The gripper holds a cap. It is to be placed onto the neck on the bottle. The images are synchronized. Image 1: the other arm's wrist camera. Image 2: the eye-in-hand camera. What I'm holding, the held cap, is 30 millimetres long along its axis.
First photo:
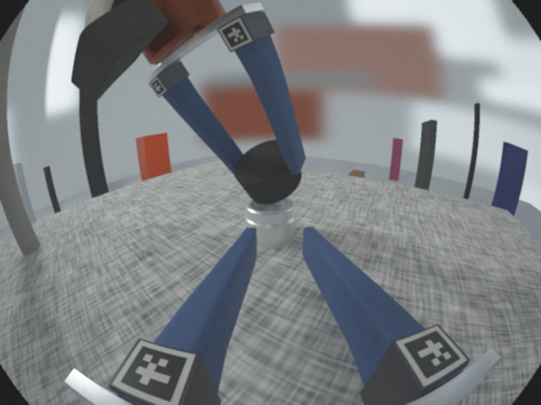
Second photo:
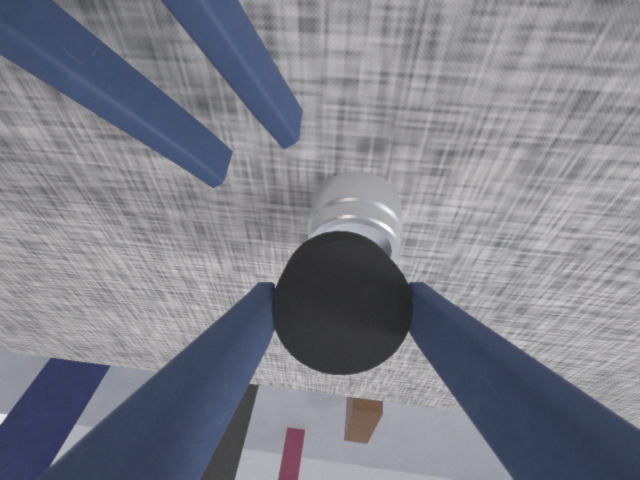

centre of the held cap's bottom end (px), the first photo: (274, 181)
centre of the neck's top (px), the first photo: (270, 203)
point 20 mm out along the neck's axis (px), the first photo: (269, 185)
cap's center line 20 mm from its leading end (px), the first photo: (266, 167)
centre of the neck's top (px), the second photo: (353, 251)
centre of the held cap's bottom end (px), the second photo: (339, 287)
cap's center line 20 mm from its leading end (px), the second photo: (341, 301)
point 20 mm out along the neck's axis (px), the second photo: (350, 279)
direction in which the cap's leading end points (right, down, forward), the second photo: [0.00, -0.18, 0.98]
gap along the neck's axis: 2.56 cm
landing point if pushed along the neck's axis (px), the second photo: (343, 250)
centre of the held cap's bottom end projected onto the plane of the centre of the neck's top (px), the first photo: (274, 204)

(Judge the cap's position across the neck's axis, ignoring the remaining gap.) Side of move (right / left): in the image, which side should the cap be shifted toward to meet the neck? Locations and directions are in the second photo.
Right

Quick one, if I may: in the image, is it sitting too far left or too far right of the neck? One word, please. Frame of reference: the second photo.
left

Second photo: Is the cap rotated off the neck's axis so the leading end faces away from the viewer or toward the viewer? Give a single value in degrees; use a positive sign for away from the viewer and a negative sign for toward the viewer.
35

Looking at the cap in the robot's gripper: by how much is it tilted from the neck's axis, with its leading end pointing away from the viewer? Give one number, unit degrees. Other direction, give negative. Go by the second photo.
35
